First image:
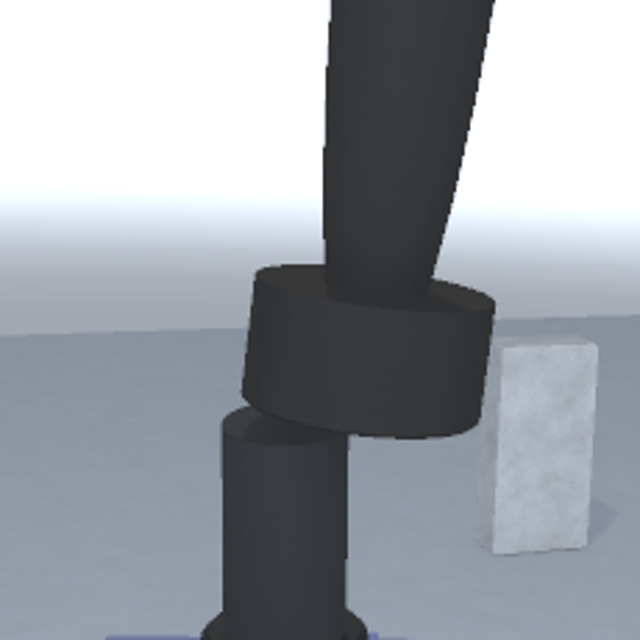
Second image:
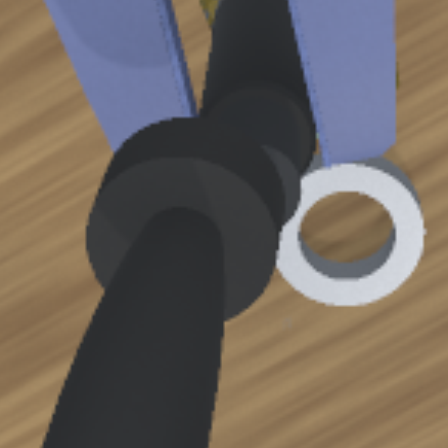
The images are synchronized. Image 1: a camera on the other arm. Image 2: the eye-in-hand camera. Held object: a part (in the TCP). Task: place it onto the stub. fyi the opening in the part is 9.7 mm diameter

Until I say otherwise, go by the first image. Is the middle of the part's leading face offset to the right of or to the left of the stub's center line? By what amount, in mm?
right, 5 mm
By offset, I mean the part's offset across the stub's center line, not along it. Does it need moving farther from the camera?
Yes.
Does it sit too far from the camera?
No.
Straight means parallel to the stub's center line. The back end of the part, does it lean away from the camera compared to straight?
Yes
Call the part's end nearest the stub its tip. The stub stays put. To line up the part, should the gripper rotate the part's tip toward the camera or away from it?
Rotate the tip 7° away from the camera.
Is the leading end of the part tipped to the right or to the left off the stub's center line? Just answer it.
left
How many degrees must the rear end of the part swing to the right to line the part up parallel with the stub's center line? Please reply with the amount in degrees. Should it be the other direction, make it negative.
-6
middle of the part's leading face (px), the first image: [361, 408]
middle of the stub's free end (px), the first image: [285, 422]
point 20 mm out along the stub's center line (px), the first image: [286, 155]
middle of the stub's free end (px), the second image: [253, 190]
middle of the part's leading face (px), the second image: [193, 199]
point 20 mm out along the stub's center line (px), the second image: [248, 263]
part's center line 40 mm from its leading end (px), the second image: [129, 437]
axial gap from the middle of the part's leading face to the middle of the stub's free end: 1 mm
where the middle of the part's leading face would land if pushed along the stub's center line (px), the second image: [194, 194]
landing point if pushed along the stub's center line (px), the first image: [360, 427]
